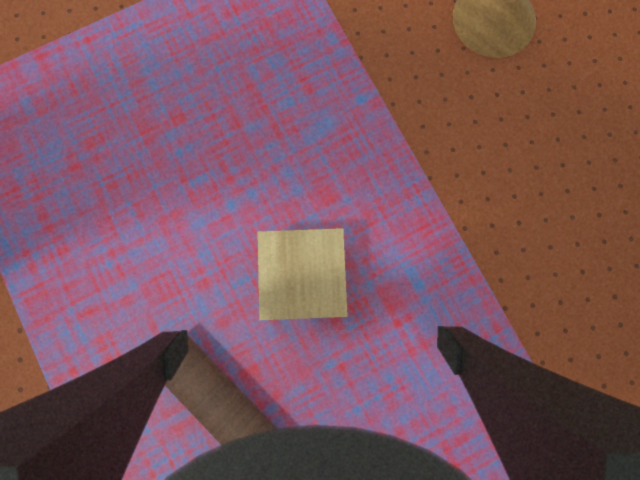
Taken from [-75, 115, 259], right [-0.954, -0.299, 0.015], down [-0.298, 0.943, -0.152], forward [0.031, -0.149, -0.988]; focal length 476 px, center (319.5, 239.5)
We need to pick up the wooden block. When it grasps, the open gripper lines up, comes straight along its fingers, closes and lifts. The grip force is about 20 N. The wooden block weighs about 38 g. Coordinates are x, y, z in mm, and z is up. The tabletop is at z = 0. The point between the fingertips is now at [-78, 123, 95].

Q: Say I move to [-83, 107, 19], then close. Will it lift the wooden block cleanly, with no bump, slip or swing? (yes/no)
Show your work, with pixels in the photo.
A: Open fingertips: [247, 303] and [416, 300]
Their height above the table: 19 mm
Way in: clear.
The fingers overlap it by 20 mm from their tips.
Width at the pads: 41 mm
Once gripped, the pads press on it about 5° from head-on.
Weight: about 38 g
Center of mass: [302, 276]
The pads can hold that.
Answer: yes
